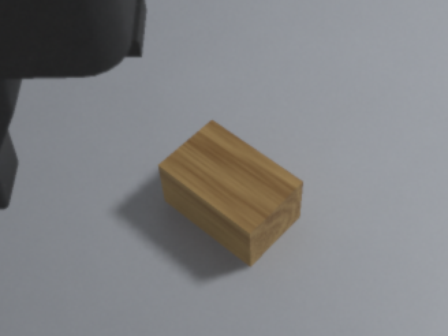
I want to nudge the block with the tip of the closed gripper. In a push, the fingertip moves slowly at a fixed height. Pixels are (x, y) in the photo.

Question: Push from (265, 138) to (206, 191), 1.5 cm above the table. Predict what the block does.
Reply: It slides, and turns counterclockwise by about 45° (seen from above).
